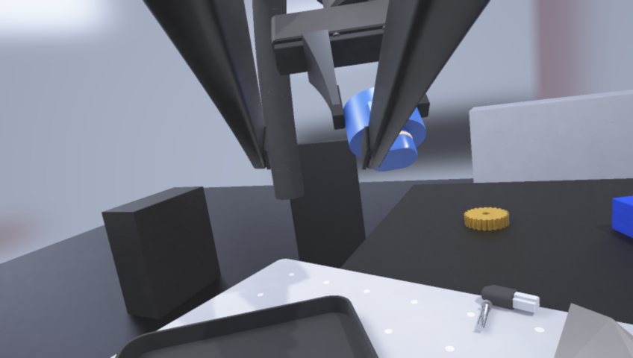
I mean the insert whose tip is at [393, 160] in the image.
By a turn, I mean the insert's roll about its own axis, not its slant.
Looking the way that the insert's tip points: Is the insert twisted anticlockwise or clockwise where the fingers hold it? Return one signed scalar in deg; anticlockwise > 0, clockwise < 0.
-4
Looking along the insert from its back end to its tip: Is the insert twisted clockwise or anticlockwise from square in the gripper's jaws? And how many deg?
clockwise, 4°
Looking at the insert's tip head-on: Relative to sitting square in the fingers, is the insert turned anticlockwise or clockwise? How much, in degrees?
anticlockwise, 4°
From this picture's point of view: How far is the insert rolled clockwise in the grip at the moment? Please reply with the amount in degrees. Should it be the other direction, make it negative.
-4
